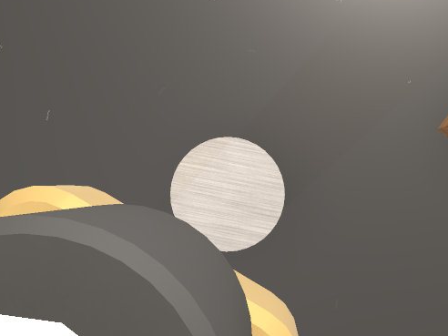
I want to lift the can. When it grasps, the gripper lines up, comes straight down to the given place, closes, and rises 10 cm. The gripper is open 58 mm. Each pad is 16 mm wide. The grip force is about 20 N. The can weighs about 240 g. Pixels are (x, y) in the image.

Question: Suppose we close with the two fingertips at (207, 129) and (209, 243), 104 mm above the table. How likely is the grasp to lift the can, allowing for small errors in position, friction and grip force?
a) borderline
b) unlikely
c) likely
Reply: a
